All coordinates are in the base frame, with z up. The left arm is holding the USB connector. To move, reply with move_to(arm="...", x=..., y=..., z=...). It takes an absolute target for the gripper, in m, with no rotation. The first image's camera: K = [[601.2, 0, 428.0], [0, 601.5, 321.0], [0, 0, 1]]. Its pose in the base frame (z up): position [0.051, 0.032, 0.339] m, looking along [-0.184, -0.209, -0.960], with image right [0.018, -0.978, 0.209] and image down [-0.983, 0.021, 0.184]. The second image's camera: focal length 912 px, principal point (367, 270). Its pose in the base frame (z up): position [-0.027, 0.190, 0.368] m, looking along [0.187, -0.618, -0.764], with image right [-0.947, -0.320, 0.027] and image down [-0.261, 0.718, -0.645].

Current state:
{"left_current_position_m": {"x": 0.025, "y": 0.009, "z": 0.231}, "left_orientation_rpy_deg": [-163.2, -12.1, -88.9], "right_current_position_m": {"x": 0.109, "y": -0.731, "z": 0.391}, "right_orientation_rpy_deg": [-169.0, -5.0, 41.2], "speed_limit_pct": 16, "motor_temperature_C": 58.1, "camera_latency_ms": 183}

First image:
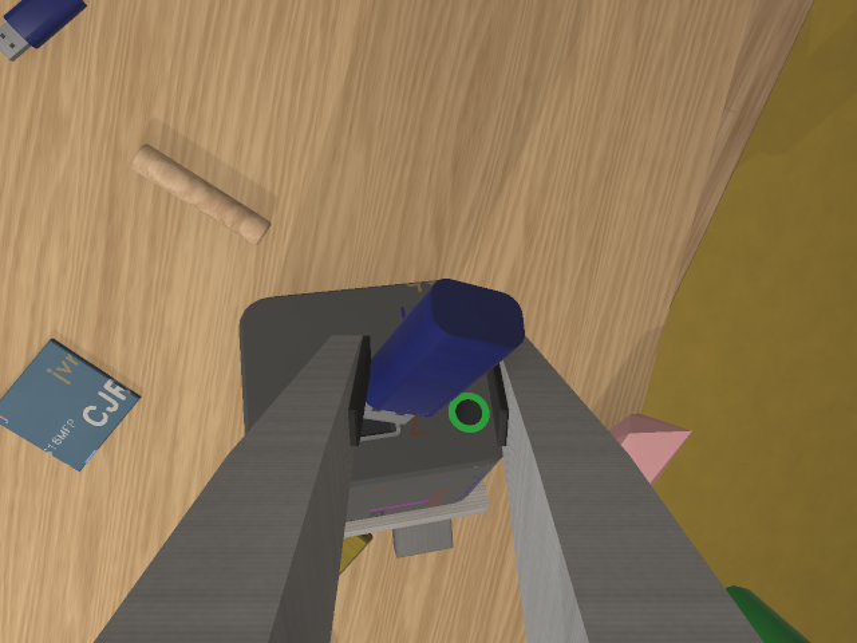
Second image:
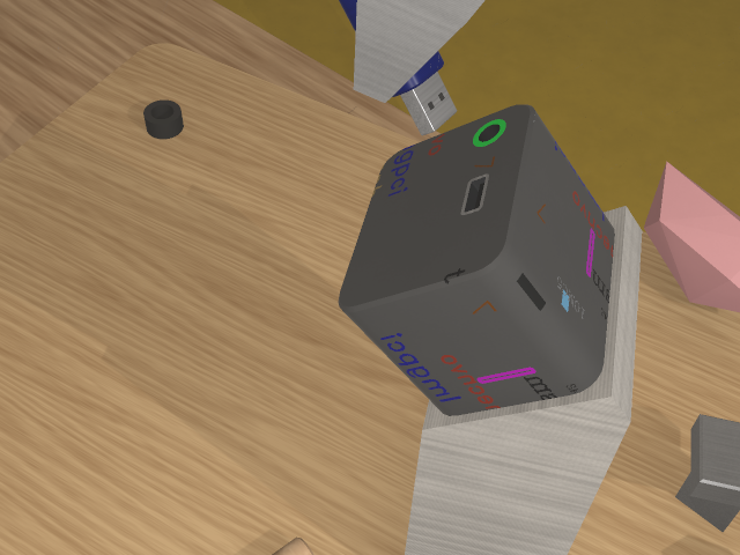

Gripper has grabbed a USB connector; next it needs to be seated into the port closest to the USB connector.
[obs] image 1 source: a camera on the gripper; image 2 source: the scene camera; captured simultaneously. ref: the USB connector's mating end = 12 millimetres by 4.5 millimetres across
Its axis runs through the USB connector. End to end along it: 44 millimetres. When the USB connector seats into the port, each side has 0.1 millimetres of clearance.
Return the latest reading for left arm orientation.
[-163.2, -12.1, -88.9]
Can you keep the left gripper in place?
move_to(arm="left", x=0.025, y=0.009, z=0.231)
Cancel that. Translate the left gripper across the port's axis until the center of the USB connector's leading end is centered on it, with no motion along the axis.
move_to(arm="left", x=0.028, y=0.009, z=0.228)
